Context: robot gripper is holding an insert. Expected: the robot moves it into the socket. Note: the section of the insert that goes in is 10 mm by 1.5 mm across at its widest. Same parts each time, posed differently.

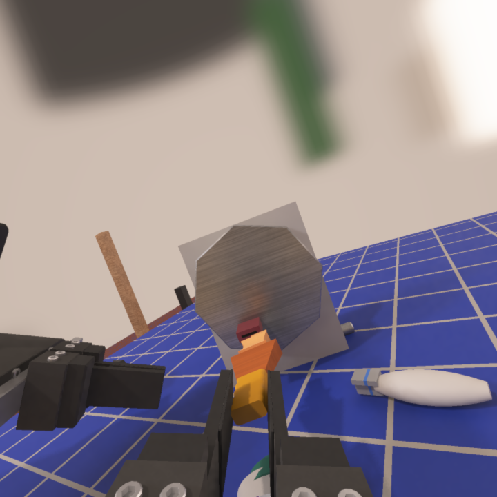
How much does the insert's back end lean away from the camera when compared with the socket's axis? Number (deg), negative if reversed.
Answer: 1
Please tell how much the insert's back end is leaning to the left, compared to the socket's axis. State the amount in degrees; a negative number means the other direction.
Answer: 3
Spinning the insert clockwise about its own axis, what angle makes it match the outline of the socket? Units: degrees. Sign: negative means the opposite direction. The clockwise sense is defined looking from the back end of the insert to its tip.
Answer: 5
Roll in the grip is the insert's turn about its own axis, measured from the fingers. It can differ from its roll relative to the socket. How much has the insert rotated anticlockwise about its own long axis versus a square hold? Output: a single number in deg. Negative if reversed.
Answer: 25
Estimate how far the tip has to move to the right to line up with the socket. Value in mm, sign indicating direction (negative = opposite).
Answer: -6.0
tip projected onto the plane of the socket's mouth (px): (259, 329)

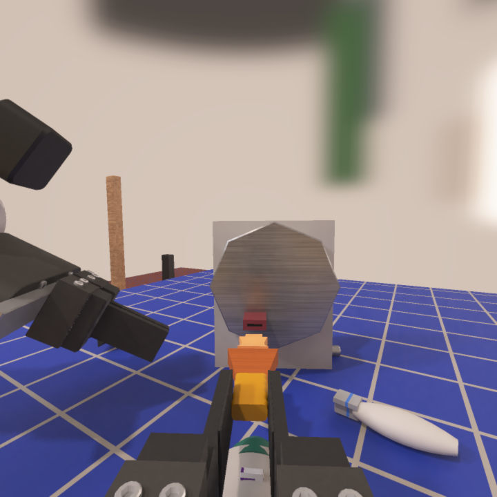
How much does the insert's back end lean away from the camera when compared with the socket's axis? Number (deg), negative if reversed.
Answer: 0
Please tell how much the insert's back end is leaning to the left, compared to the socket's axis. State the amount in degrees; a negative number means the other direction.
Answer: 0
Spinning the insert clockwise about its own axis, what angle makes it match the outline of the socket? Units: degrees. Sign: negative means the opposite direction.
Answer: 0
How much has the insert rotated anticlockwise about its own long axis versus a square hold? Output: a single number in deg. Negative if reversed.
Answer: 0
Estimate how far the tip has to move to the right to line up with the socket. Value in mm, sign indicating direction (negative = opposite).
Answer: 0.0
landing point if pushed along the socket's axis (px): (254, 325)

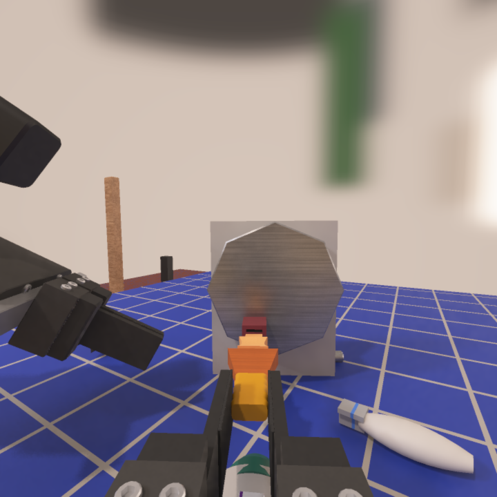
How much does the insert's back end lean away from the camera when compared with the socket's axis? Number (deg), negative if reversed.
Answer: 0
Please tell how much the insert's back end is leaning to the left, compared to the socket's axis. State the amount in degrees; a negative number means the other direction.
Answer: 0
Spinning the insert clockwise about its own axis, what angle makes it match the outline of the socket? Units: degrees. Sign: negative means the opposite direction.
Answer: 0
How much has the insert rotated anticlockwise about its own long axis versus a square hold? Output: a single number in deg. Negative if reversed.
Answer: 0
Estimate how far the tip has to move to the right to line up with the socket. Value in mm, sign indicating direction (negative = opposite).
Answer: 0.0
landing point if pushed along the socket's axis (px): (254, 330)

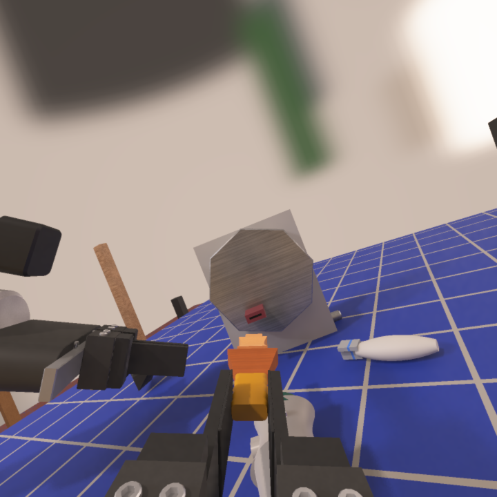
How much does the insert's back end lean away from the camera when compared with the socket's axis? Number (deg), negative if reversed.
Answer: 2
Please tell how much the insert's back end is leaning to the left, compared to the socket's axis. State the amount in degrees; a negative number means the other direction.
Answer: 1
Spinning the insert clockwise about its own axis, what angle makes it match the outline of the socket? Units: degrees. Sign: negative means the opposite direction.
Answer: -19
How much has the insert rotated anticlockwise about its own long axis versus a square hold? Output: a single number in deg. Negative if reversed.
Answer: 2
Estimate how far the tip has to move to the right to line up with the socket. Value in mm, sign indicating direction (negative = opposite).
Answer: 1.1
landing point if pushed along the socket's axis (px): (254, 312)

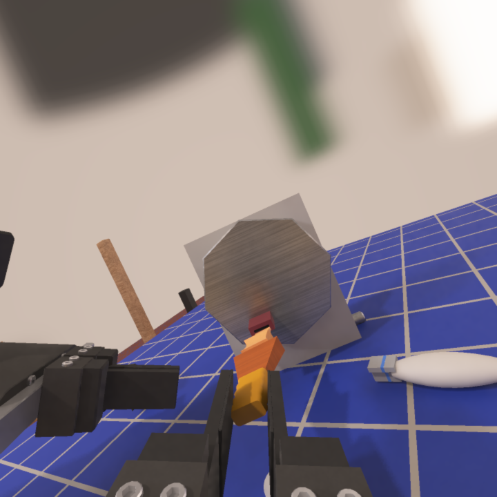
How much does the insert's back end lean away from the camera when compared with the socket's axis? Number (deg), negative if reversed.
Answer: 2
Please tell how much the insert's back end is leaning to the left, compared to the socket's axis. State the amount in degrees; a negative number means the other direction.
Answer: 5
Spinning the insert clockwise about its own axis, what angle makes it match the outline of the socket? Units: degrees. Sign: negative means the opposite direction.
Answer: 6
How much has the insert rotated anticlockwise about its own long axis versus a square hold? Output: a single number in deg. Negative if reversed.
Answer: 30
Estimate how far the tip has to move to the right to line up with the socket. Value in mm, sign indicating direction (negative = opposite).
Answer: -0.8
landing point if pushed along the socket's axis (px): (262, 326)

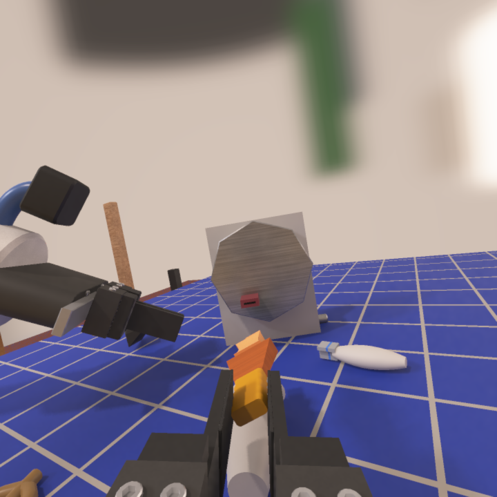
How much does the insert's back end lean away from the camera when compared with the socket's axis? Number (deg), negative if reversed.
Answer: 0
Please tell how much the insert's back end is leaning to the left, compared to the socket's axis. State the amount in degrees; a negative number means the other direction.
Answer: 0
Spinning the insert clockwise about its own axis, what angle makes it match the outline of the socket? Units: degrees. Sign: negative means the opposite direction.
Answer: 21
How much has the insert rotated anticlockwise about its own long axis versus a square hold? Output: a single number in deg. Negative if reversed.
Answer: 30
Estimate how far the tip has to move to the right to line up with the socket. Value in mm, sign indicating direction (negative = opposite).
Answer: -4.7
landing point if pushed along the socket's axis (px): (255, 303)

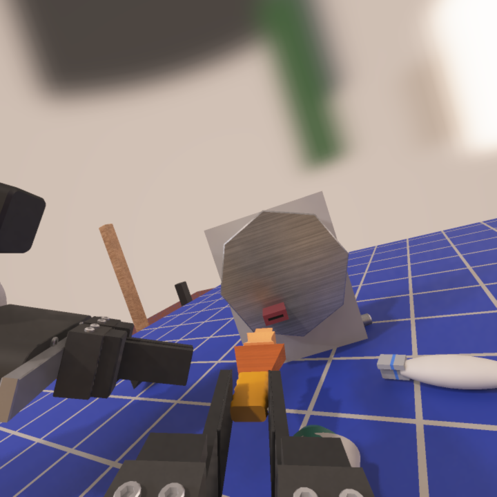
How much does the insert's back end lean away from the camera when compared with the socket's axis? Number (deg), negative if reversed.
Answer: 3
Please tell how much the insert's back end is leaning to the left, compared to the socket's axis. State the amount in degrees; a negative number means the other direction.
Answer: 6
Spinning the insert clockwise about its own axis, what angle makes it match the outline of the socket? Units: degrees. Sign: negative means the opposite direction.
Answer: -11
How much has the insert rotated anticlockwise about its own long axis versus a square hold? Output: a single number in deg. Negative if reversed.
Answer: 7
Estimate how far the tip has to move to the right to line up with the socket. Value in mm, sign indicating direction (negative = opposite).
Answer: 7.8
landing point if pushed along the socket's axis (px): (264, 322)

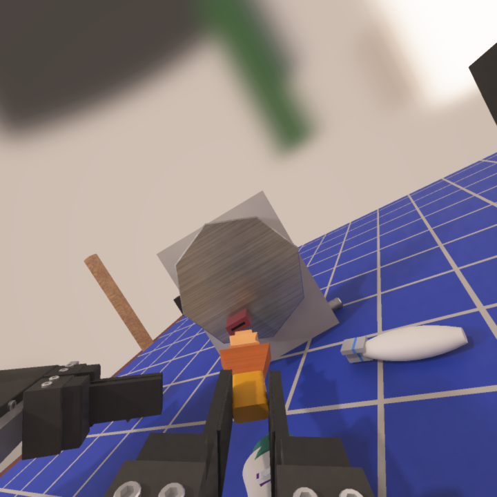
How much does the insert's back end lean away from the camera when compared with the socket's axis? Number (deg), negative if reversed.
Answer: 1
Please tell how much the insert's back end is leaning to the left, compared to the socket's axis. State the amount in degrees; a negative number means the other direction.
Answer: -3
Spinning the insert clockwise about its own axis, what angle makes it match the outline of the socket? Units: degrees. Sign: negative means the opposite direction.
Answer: -23
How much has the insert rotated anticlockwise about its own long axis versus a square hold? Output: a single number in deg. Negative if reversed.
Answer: 7
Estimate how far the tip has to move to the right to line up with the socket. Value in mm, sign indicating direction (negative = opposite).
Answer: -3.5
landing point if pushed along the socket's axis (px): (243, 324)
